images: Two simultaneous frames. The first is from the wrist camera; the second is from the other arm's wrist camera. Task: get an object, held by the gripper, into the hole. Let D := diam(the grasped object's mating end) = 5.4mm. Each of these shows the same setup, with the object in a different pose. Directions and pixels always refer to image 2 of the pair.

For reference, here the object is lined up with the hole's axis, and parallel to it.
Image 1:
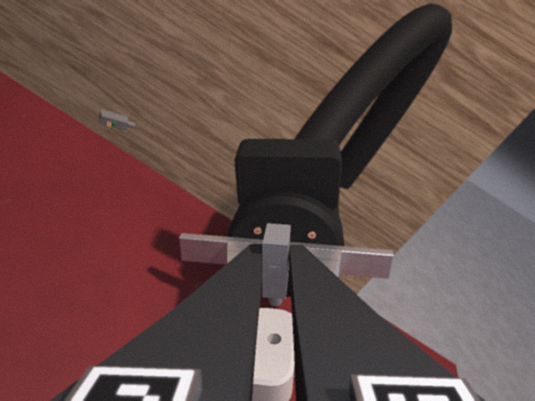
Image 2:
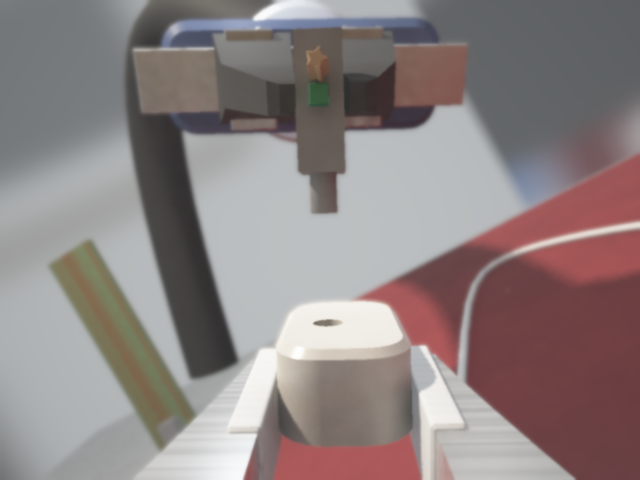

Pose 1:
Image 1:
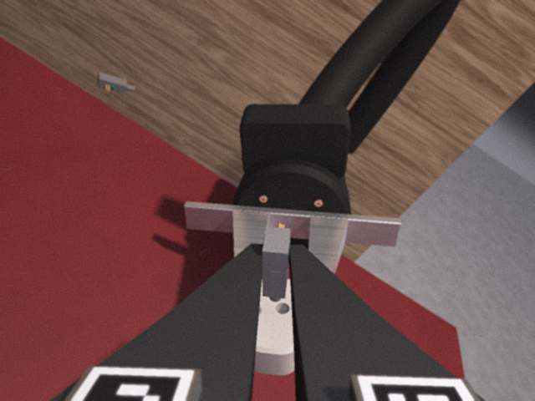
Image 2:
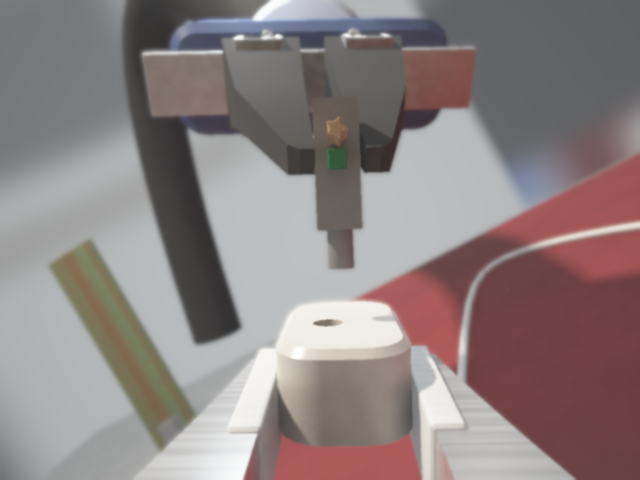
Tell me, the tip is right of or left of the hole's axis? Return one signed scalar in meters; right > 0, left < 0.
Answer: 0.0031
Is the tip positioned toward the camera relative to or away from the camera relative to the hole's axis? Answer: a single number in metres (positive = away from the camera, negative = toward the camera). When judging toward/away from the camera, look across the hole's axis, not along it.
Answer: 0.0030
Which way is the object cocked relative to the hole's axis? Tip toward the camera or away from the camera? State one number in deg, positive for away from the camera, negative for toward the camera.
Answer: -4
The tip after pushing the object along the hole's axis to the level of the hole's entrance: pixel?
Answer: [342, 318]

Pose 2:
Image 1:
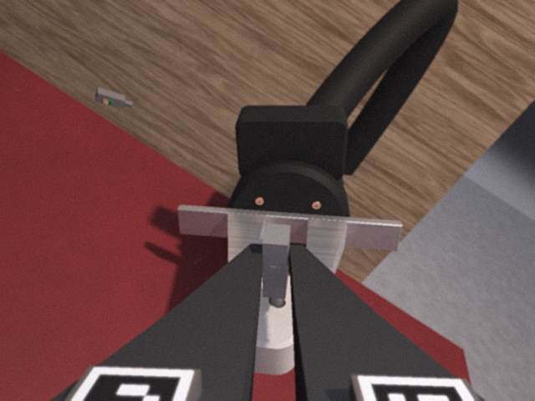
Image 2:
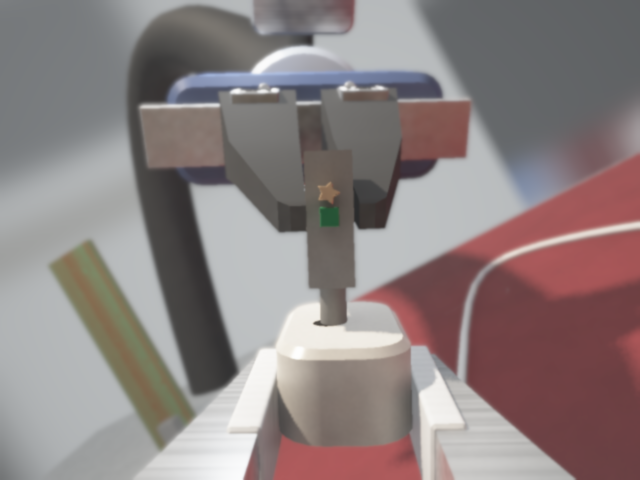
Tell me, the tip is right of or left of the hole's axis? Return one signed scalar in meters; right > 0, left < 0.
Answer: 0.0012
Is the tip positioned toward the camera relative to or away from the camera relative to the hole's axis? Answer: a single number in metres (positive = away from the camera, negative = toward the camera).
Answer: -0.0003
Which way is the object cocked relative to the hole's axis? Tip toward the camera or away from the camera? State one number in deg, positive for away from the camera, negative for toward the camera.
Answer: 0
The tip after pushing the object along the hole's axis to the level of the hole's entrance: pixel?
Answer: [333, 322]

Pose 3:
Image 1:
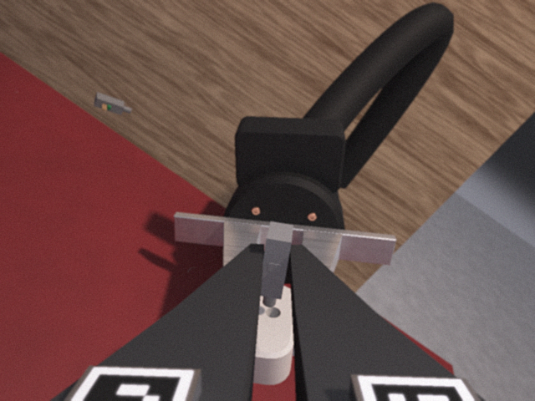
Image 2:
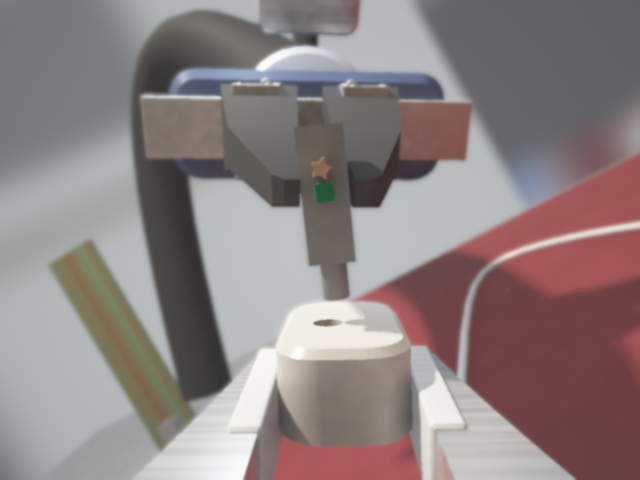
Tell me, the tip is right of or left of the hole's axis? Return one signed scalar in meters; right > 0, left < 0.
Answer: 0.0019
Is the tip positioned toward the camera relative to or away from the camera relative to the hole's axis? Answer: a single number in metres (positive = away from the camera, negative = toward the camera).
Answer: 0.0003
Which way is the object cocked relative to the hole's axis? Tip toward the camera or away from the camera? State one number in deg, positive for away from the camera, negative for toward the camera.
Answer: 3
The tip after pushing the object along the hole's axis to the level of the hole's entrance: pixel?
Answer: [337, 322]

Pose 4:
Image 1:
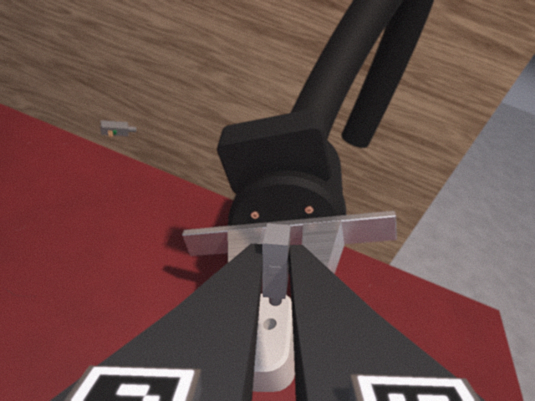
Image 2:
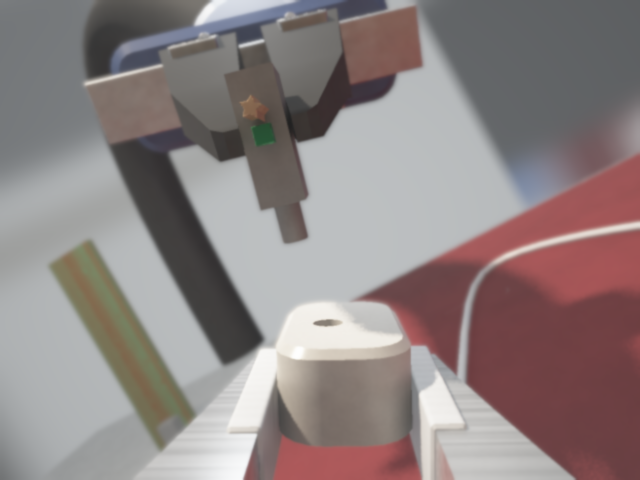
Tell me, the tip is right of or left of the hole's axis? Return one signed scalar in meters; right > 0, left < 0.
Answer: -0.0058
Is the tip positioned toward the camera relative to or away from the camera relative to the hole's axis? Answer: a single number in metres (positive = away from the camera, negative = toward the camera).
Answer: 0.0024
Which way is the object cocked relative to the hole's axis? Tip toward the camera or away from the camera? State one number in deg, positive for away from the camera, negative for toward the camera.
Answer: 5
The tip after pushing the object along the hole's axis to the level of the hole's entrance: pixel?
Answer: [299, 321]

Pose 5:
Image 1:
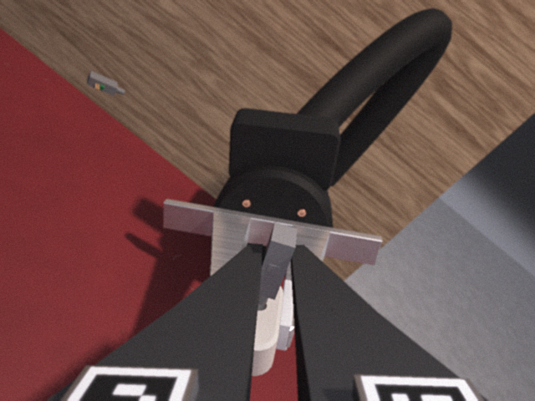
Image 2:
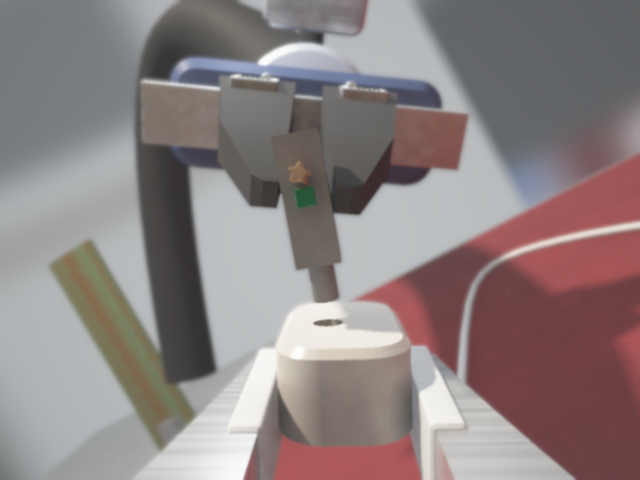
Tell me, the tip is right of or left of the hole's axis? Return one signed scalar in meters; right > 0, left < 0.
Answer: 0.0000
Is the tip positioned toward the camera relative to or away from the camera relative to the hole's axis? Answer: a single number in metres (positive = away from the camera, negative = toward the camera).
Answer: 0.0016
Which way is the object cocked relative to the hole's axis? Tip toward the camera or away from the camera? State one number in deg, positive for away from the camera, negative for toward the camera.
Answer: 1
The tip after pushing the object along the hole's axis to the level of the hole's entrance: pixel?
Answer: [327, 320]
